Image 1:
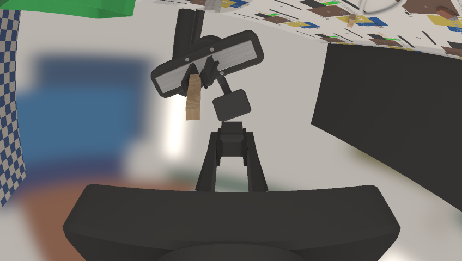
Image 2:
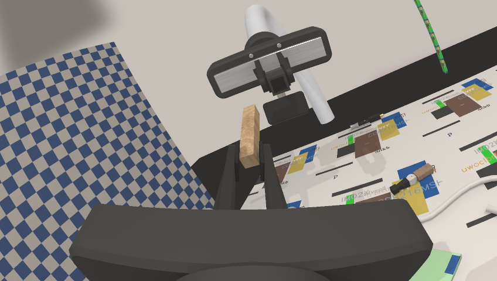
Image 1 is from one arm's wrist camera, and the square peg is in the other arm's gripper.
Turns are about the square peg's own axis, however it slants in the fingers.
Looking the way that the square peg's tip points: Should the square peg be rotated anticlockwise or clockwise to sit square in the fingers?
clockwise

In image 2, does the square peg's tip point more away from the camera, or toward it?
away
